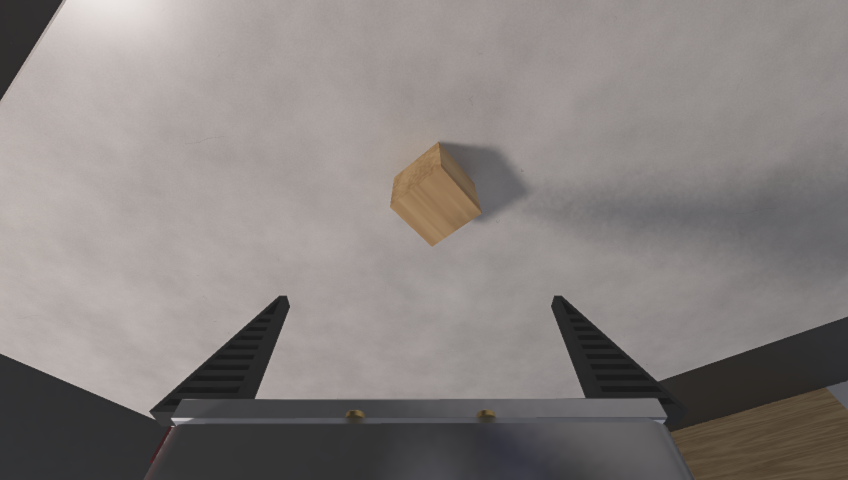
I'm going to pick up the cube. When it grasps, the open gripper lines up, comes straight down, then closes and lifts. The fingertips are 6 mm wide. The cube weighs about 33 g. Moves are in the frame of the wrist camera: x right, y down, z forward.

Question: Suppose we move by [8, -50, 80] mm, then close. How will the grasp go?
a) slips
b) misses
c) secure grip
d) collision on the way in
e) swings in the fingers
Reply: c

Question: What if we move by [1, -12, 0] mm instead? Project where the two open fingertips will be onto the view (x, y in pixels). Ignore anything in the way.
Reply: [291, 271] and [555, 271]

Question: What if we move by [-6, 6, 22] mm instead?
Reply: [292, 306] and [521, 306]

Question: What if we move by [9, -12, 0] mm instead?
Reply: [311, 271] and [574, 271]

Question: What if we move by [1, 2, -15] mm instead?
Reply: [276, 313] and [571, 313]

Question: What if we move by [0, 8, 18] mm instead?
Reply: [303, 312] and [538, 312]

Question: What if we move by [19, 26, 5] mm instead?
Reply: [338, 364] and [594, 364]

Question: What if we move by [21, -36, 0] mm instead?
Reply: [342, 210] and [605, 210]

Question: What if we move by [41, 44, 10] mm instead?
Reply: [396, 400] and [641, 400]
